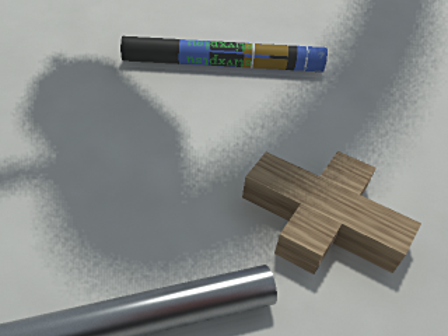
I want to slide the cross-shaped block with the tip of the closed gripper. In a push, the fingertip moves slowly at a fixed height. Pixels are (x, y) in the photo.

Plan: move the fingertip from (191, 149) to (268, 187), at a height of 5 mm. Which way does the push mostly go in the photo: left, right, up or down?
right

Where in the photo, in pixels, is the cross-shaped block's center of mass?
(326, 209)

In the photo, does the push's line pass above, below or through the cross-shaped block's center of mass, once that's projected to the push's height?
Through it

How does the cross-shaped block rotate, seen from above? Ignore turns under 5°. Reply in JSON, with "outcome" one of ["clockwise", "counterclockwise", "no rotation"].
{"outcome": "no rotation"}
